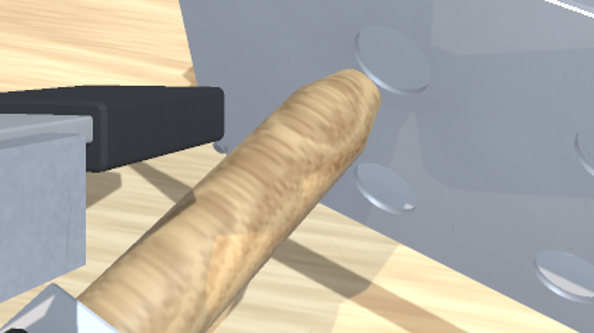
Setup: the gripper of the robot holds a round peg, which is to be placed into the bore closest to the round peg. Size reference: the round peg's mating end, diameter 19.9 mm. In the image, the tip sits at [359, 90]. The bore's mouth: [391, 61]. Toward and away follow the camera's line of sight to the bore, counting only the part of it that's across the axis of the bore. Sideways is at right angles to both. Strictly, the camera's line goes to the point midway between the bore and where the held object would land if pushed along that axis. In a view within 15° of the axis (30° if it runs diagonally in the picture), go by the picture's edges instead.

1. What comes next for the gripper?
Tilt the round peg's tail end 4 deg right, pivoting on its tip. Move the round peg 2 mm right and 2 mm toward the camera. Then slide it straight in.
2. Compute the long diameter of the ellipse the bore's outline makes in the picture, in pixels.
88 px
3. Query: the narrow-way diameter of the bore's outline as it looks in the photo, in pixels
56 px
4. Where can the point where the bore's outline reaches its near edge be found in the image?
[409, 38]
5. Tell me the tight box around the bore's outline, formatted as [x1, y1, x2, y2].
[353, 25, 430, 95]
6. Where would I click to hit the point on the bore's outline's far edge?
[374, 81]
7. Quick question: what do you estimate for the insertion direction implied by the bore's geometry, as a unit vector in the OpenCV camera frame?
[0.46, -0.59, 0.67]
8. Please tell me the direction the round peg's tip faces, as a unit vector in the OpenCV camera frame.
[0.52, -0.55, 0.65]
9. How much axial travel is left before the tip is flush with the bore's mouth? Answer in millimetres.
11 mm
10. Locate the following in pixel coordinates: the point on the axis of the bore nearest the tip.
[368, 90]
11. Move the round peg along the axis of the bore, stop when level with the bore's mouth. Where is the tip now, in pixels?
[382, 61]
